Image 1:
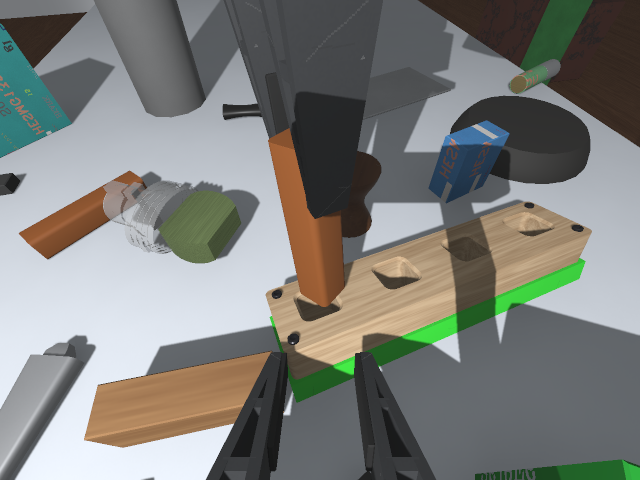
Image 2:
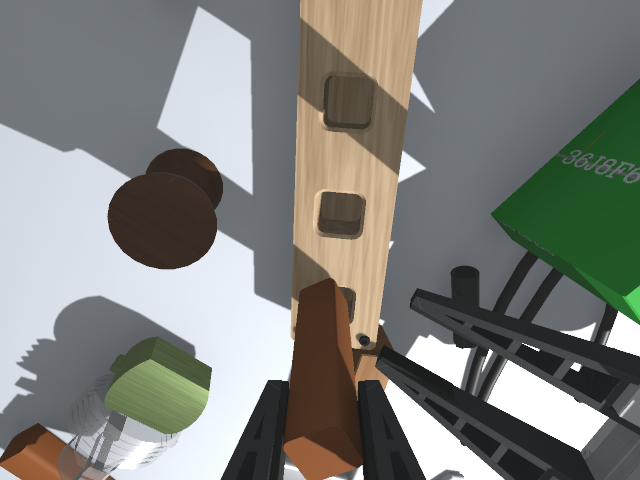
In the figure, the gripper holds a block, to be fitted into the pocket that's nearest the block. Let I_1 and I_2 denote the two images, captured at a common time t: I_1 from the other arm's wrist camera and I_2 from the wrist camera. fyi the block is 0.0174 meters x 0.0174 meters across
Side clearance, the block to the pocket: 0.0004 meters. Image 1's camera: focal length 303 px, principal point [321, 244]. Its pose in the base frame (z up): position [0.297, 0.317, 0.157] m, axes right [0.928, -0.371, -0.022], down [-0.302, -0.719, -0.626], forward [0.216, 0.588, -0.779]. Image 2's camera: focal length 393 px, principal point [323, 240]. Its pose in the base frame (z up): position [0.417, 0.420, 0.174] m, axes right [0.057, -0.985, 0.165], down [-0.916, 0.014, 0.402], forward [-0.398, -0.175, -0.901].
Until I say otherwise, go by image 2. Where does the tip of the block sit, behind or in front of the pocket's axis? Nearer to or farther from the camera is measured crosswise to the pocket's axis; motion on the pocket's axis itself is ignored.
In front

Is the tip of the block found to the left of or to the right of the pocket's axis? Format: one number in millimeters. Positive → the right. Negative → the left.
-4

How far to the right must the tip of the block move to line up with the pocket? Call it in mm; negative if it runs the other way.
4

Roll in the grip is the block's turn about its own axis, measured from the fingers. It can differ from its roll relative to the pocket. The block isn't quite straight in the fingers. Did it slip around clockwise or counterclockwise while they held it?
It slipped around counterclockwise, 26.5 degrees.

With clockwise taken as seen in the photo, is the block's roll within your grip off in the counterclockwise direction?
Yes

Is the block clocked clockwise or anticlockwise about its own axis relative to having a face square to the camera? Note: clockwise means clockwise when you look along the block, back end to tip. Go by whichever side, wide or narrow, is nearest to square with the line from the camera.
Anticlockwise

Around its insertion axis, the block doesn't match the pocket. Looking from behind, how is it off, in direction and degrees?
Counter-clockwise by 29.7°

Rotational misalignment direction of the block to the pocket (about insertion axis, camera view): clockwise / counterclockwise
counterclockwise
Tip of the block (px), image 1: [322, 288]
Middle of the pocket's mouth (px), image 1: [317, 300]
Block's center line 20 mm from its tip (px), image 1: [318, 260]
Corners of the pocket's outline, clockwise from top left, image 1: [294, 295], [327, 283], [342, 307], [305, 320]
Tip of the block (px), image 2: [323, 298]
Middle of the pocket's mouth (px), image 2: [331, 304]
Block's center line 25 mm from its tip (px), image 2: [323, 333]
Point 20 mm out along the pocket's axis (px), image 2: [327, 331]
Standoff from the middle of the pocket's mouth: 3 mm
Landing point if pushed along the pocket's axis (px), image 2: [324, 295]
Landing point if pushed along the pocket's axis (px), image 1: [323, 292]
